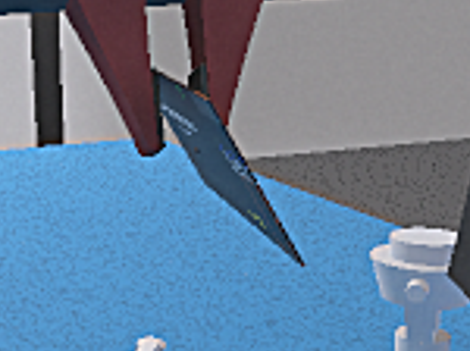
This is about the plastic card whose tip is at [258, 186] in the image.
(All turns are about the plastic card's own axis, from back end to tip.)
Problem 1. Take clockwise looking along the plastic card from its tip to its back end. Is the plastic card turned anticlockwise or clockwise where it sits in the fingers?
anticlockwise
